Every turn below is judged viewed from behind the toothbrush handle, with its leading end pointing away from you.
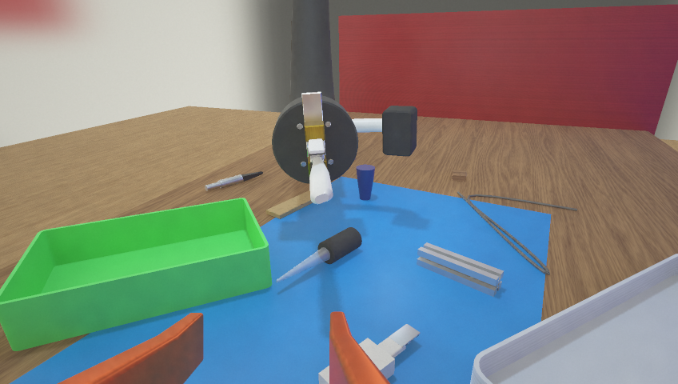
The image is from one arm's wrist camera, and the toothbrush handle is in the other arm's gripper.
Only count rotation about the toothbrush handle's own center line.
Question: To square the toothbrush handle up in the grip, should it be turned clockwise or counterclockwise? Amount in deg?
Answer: Counterclockwise, 16°

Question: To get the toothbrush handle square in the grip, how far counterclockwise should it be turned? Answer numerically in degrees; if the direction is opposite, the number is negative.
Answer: 16

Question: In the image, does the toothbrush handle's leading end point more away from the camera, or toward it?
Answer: Toward
